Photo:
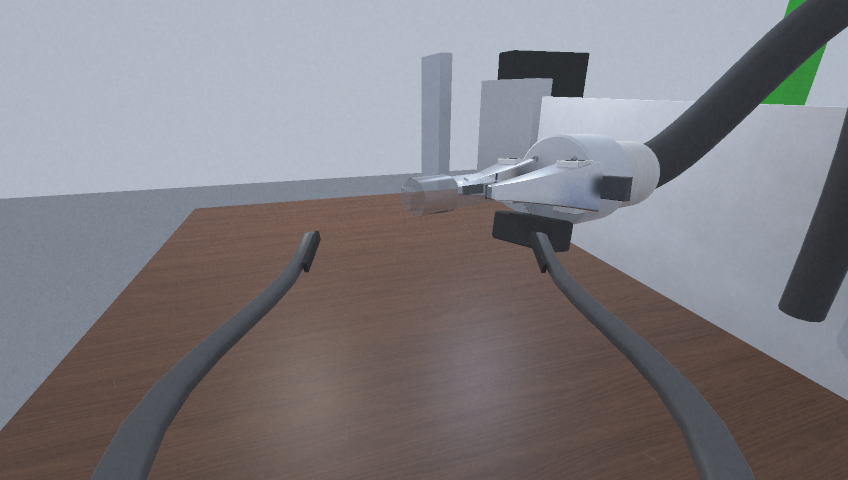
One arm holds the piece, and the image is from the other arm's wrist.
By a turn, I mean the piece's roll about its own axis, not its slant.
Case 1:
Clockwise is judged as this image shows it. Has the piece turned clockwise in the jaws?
Yes
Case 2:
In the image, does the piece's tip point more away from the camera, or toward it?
Toward
